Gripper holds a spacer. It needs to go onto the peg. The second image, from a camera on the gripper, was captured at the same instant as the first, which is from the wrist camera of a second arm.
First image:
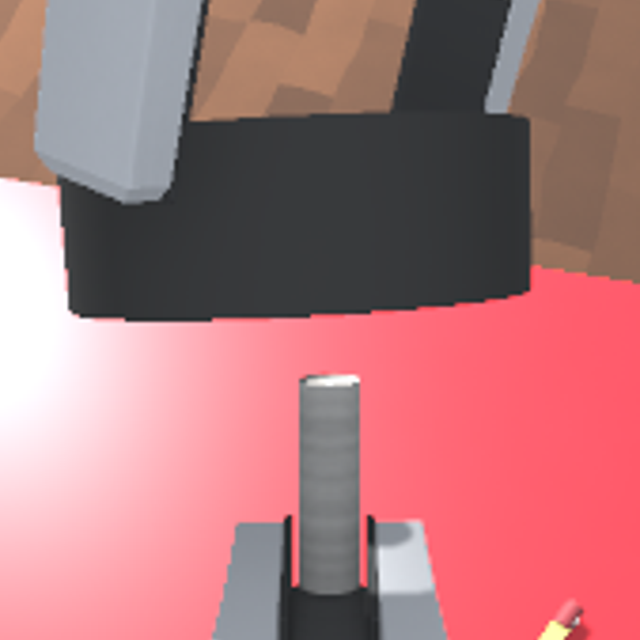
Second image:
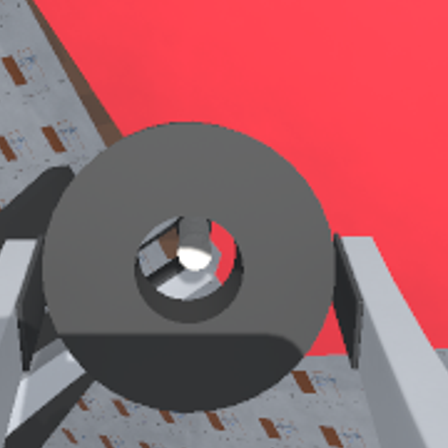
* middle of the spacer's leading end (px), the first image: (301, 299)
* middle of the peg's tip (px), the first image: (329, 379)
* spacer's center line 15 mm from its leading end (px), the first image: (293, 160)
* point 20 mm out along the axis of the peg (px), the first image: (329, 197)
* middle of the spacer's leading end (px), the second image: (186, 251)
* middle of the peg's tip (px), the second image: (195, 253)
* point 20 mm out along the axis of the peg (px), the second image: (196, 281)
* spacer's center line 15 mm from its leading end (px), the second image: (188, 266)
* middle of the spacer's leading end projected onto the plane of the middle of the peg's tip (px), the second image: (186, 241)
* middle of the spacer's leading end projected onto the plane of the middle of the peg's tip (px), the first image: (301, 378)

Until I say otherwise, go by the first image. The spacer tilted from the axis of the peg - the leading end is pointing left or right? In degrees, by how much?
right, 3°

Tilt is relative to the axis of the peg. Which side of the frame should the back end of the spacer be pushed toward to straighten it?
Right

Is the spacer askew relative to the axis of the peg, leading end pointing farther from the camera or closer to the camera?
closer

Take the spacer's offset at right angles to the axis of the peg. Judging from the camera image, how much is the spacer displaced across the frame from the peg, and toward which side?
3 mm toward the left

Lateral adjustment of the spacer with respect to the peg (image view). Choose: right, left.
Right

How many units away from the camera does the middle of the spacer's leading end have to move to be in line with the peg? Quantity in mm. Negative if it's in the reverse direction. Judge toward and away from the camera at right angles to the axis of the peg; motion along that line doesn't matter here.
0

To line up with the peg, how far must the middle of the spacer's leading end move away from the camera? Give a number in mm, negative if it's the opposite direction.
0
